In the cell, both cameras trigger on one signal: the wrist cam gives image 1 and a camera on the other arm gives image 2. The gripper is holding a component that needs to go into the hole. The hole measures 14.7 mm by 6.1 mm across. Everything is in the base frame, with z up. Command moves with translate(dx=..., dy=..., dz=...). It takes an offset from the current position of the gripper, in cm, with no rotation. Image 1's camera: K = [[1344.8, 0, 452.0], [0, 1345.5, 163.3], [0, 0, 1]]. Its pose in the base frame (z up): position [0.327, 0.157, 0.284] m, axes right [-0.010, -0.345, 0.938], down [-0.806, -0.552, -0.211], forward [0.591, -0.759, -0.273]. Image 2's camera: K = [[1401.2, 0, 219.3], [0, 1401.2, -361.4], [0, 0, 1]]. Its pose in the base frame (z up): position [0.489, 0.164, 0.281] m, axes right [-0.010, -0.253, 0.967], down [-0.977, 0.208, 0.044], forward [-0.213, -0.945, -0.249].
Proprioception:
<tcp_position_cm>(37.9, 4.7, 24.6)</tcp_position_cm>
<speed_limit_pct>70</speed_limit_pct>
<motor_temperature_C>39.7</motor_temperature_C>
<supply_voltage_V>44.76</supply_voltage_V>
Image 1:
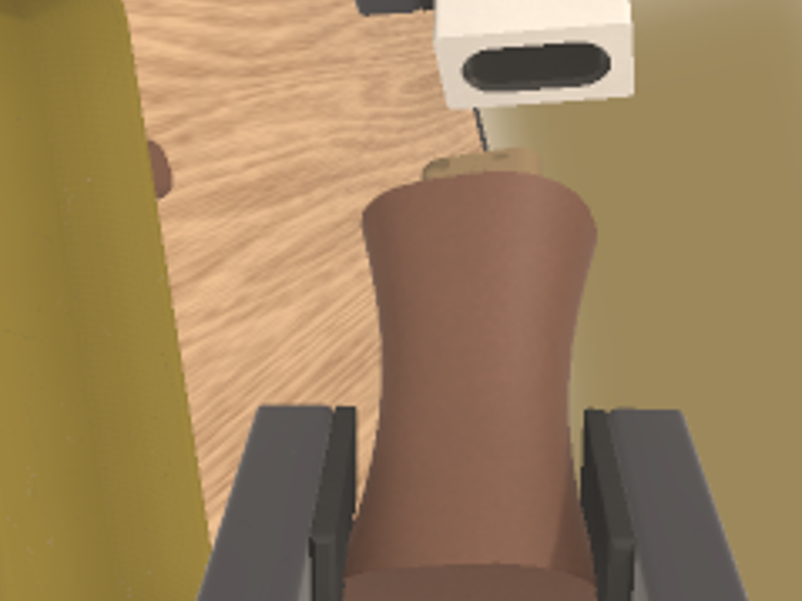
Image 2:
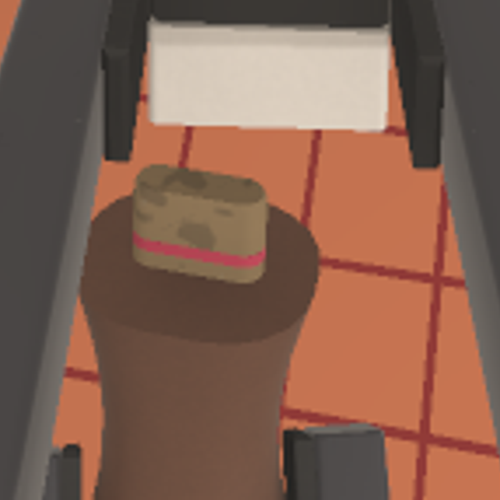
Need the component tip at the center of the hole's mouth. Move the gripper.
translate(dx=1.1, dy=0.0, dz=0.7)
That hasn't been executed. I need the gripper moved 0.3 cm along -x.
translate(dx=-0.3, dy=0.0, dz=0.0)
